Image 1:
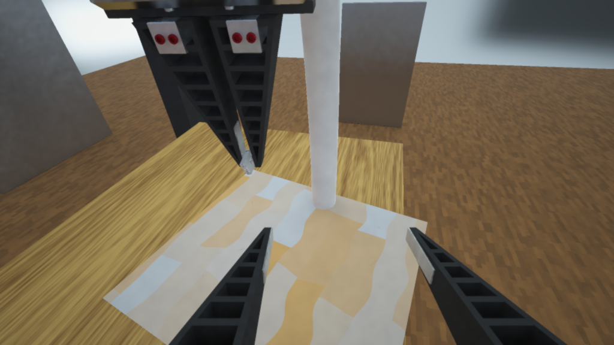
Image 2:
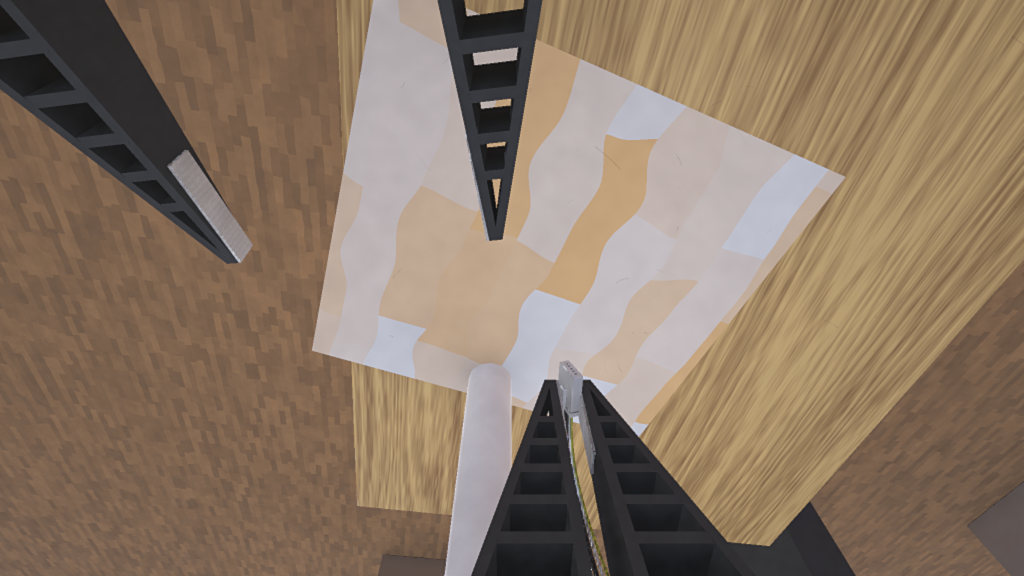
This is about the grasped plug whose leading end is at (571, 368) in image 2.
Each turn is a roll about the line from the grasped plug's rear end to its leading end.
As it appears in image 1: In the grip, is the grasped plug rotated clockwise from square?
No
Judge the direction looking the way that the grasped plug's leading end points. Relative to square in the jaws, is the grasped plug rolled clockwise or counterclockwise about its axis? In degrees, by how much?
Clockwise, 20°
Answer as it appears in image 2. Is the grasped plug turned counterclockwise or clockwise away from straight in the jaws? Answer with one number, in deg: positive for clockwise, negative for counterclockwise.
-20
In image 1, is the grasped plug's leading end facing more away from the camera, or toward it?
Toward
